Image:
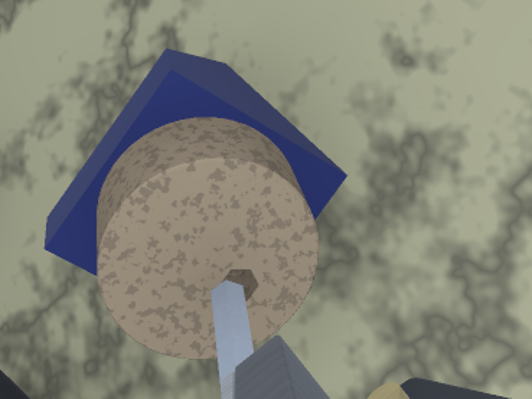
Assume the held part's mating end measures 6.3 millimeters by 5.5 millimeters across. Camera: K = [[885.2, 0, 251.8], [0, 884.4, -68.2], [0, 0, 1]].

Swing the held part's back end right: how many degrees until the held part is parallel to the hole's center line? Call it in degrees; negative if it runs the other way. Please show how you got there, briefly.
Tip at (227, 295)
10 mm back along its center line: (232, 331)
If it were straight, that would be at (237, 333)
The difference has a component of 3.6 px left
At about 6.37 px/mm, that's 3.6 / 6.37 = 0.6 mm
Its back end leans asin(0.6 / 10) = 3° that way, so its tip points right
Answer: 3
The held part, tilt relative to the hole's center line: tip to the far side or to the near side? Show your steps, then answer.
Tip at (227, 295)
10 mm back along its center line: (232, 331)
If it were straight, that would be at (237, 333)
The difference has a component of 3.9 px to the near side
At about 5.42 px/mm, that's 3.9 / 5.42 = 0.7 mm
Its back end leans asin(0.7 / 10) = 4° that way, so its tip points to the far side
Answer: Far side
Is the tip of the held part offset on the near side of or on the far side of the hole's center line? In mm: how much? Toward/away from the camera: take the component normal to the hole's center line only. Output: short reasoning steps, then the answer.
Tip at (227, 295), hole at (239, 285)
Gap along the axis ≈ 0.4 mm
Pushed straight in, it lands at (227, 294)
Its miss has a component of 4.9 px to the far side
Scale that way ≈ 5.12 px/mm
Offset = 4.9 / 5.12 = 1.0 mm
Answer: Far side, 1.0 mm
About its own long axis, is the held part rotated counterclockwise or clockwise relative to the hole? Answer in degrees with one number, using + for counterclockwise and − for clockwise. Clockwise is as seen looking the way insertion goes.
-17
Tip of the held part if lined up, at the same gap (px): (239, 286)
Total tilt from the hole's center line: 5°
